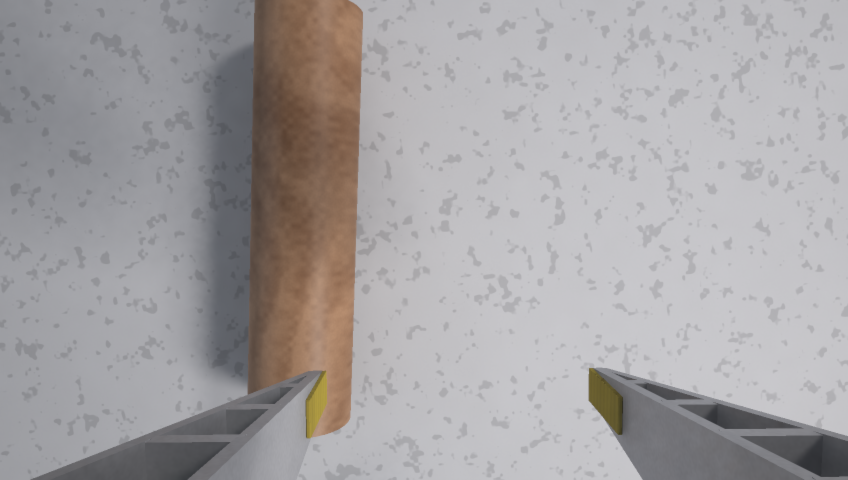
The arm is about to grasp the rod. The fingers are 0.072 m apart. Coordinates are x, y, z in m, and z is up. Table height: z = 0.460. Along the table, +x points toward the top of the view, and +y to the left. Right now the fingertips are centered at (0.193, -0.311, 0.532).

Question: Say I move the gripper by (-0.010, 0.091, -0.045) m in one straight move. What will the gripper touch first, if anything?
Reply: The rod

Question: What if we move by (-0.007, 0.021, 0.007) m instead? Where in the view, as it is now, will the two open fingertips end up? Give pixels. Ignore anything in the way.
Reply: (243, 423) and (517, 420)

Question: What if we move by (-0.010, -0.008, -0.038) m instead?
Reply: (370, 378) and (577, 376)

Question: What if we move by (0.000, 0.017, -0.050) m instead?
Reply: (304, 339) and (499, 337)

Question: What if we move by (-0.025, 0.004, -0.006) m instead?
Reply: (316, 465) and (564, 462)

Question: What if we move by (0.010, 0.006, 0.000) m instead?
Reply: (305, 351) and (567, 348)

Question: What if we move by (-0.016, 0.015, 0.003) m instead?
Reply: (269, 449) and (534, 446)

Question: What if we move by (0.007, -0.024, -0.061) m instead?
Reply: (415, 313) and (599, 312)
